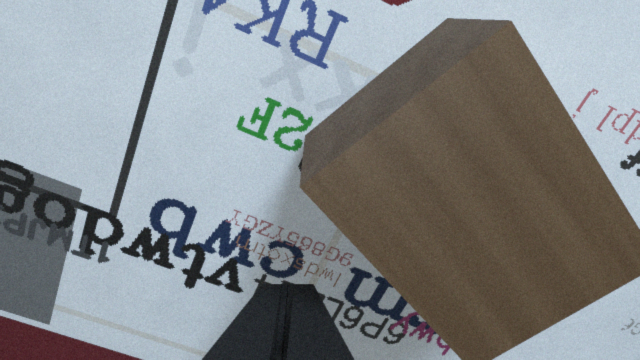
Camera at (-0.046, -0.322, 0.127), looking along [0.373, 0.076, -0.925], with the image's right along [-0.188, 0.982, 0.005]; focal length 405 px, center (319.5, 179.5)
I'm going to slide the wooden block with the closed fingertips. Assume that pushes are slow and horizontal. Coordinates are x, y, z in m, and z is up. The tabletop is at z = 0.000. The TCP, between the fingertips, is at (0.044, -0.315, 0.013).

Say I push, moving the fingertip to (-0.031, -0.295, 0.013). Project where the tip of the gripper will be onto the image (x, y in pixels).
(403, 88)

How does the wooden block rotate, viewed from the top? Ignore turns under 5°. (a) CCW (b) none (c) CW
c

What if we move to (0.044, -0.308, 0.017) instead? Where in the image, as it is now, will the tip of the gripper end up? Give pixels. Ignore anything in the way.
(308, 306)

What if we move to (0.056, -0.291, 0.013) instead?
(350, 332)
